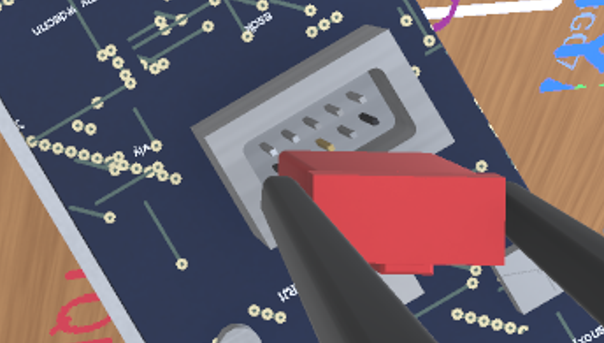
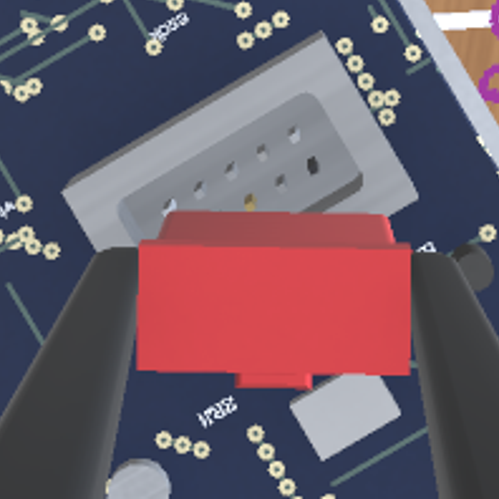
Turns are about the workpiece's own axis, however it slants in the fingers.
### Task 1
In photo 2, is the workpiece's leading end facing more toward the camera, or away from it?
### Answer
Away
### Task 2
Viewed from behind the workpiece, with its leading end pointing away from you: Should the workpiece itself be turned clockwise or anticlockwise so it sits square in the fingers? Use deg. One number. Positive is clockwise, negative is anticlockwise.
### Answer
0.0
